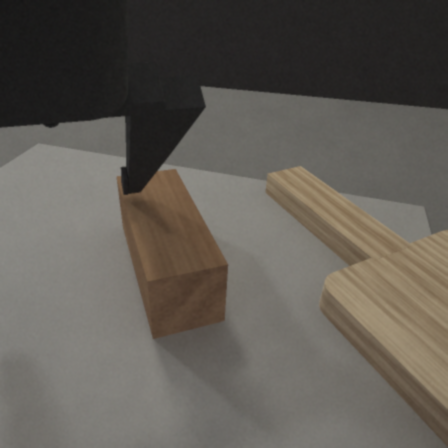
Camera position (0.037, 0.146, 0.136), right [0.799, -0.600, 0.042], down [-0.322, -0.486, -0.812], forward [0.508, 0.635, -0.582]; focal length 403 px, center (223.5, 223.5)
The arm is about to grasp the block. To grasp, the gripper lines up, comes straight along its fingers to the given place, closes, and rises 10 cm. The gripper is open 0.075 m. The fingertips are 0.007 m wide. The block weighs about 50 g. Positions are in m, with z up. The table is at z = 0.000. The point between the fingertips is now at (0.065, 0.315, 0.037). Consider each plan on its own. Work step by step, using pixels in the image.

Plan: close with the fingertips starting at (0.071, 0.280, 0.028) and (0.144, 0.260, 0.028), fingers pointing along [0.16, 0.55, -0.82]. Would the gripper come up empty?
Open fingertips: (83, 251) and (249, 219)
Their height above the table: 0.028 m
Way in: clear.
The fingers overlap it by 0.008 m from their tips.
Width at the pads: 0.030 m
Once gripped, the pads press on it head-on.
Weight: about 50 g
Center of mass: (165, 242)
The pads can hold that.
Answer: No

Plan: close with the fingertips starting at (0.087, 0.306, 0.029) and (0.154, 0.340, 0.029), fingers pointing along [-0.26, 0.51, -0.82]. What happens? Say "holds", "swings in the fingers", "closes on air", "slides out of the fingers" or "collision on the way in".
Open fingertips: (94, 208) and (178, 149)
Their height above the table: 0.029 m
Way in: clear.
The fingers overlap it by 0.007 m from their tips.
They meet a corner or a slope.
That's too steep for friction to hold.
Answer: slides out of the fingers

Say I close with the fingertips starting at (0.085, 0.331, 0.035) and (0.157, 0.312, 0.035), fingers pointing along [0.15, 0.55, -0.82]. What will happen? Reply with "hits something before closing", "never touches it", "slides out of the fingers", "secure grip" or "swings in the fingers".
Open fingertips: (68, 175) and (209, 155)
Their height above the table: 0.035 m
Way in: clear.
Between the pads: nothing. They close 0.001 m to the side of it.
Answer: never touches it

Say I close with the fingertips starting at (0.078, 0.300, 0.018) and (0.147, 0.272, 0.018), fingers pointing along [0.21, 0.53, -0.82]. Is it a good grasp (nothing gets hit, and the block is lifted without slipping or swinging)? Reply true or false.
Open fingertips: (83, 240) and (237, 220)
Their height above the table: 0.018 m
Way in: clear.
The fingers overlap it by 0.020 m from their tips.
Width at the pads: 0.031 m
Once gripped, the pads press on it head-on.
Weight: about 50 g
Center of mass: (165, 242)
The pads can hold that.
Answer: true

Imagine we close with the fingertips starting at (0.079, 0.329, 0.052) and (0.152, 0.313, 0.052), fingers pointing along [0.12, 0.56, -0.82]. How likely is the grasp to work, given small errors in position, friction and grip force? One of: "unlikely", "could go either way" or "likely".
Open fingertips: (50, 150) and (200, 129)
Their height above the table: 0.052 m
Way in: clear.
Between the pads: nothing. They close 0.030 m to the side of it.
Answer: unlikely
